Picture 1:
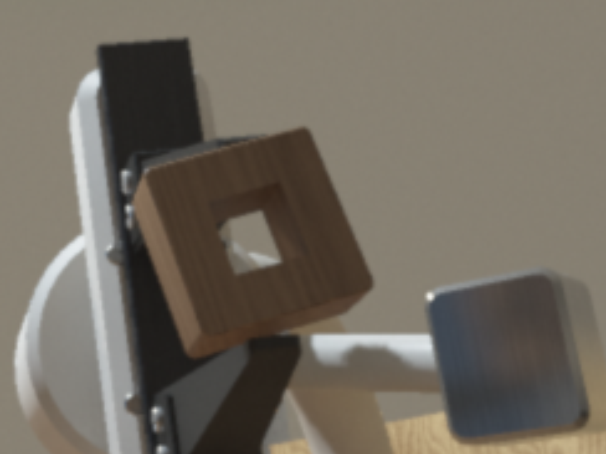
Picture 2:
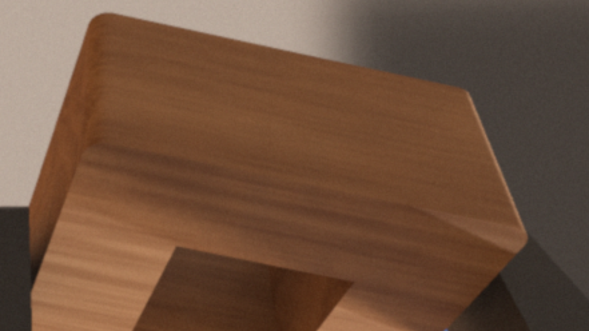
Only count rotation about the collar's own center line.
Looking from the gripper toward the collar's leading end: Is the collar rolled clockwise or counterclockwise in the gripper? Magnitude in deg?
clockwise, 11 degrees
